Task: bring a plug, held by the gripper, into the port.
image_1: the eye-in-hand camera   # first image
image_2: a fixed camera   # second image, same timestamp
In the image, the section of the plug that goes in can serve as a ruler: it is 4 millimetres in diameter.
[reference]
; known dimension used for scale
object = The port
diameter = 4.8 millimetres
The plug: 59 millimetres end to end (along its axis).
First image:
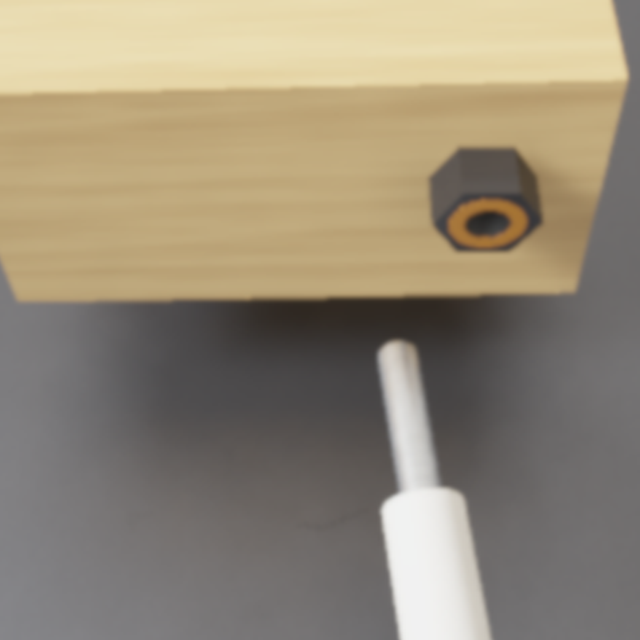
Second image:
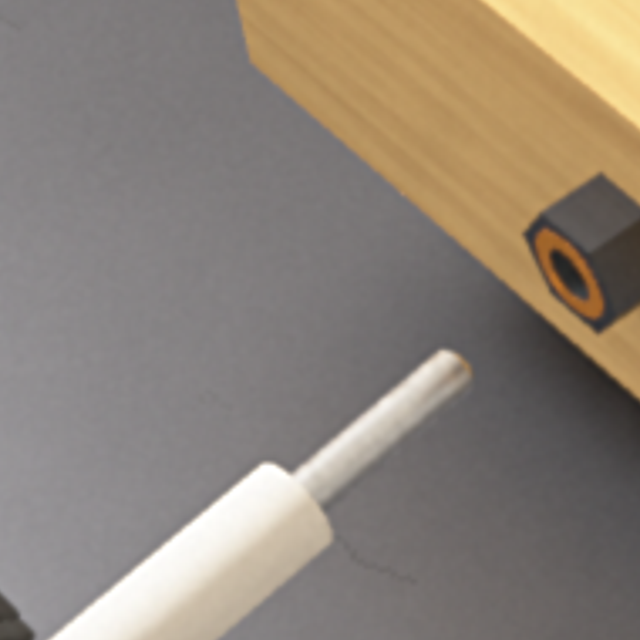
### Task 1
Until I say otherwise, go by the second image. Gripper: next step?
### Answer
Tilt the plug's back end 5 degrees toward the top of the picture and 4 degrees further from the camera, pivoting on its leading end. Move the plug 1 mm toward the top of the picture and 17 mm nearer to the camera. Then push it straight in.
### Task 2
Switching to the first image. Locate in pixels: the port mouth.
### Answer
(487, 224)
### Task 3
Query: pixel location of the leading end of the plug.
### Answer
(396, 348)
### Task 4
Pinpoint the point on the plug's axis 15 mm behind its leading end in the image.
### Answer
(418, 478)
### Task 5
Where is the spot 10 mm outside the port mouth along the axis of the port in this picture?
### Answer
(496, 308)
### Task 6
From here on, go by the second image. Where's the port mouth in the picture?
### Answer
(569, 274)
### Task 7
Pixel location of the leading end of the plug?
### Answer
(460, 366)
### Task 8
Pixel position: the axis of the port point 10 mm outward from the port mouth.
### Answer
(466, 345)
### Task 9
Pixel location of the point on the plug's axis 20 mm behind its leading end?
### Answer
(276, 521)
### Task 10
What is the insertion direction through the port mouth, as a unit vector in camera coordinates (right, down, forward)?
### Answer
[0.70, -0.56, 0.44]
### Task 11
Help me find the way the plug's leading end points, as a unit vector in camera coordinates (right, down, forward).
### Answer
[0.62, -0.62, 0.48]
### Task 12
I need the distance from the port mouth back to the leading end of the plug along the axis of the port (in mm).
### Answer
5
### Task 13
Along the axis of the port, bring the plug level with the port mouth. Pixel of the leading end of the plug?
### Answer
(512, 331)
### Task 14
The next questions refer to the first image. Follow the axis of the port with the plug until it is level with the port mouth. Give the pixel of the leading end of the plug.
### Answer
(394, 307)
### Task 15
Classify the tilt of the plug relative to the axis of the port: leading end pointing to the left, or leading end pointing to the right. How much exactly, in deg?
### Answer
6 degrees left
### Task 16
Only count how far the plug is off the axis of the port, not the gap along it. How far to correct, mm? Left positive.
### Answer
-10 mm
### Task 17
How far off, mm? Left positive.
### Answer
10 mm
